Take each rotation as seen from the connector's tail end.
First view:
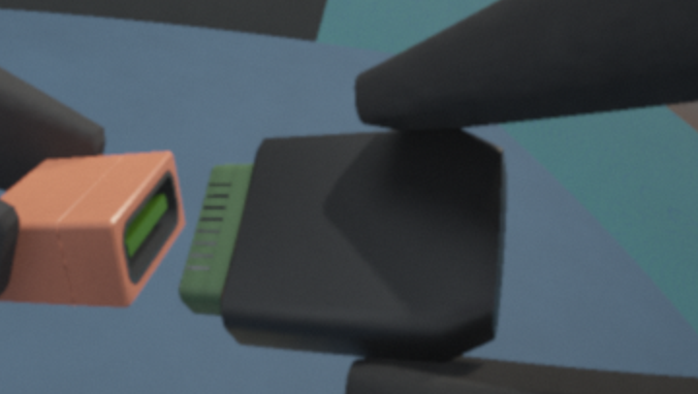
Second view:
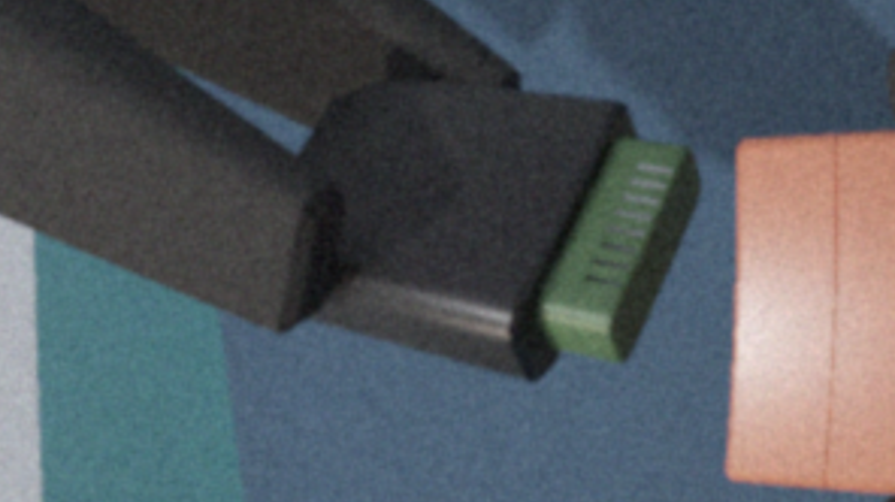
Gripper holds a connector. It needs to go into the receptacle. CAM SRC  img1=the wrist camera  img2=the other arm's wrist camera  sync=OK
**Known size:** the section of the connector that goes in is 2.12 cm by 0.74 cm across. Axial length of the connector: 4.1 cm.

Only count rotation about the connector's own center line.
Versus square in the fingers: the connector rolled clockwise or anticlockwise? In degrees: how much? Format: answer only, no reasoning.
28° clockwise

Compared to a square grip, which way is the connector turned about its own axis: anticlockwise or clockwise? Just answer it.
Clockwise
